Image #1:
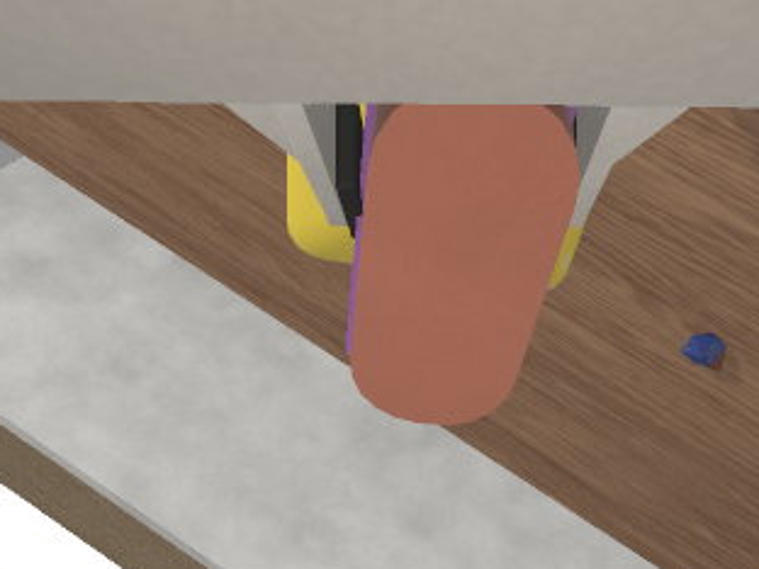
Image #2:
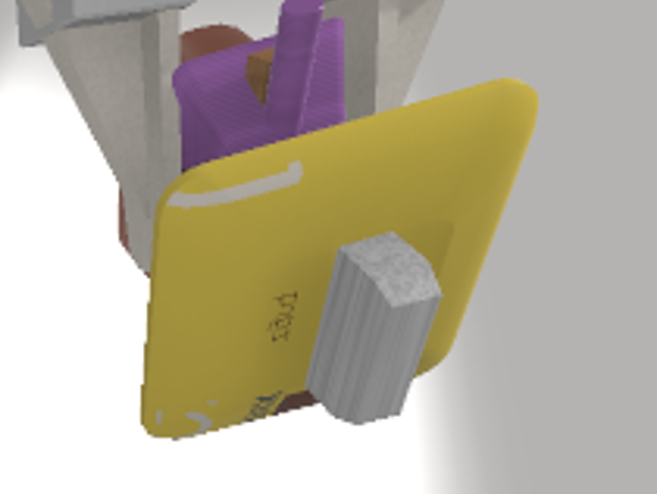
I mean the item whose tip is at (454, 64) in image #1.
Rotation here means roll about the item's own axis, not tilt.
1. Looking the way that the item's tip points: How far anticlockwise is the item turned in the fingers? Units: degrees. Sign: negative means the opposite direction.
-10
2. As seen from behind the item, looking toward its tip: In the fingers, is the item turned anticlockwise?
No
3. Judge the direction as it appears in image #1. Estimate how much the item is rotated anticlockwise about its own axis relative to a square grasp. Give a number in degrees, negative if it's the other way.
-10
